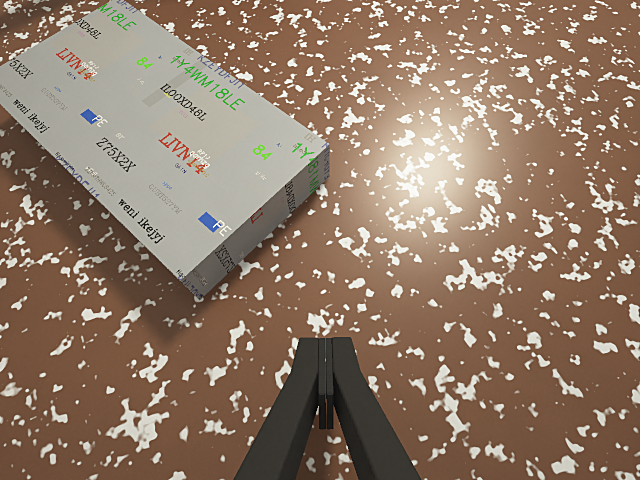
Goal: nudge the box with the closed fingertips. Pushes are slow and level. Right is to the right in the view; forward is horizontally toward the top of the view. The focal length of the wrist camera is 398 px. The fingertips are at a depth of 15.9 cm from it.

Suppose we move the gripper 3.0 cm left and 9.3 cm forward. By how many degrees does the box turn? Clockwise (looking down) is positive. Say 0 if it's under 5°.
-9

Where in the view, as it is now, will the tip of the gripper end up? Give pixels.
[265, 164]

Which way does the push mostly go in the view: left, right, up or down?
up

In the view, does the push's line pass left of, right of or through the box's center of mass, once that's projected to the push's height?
Right of it
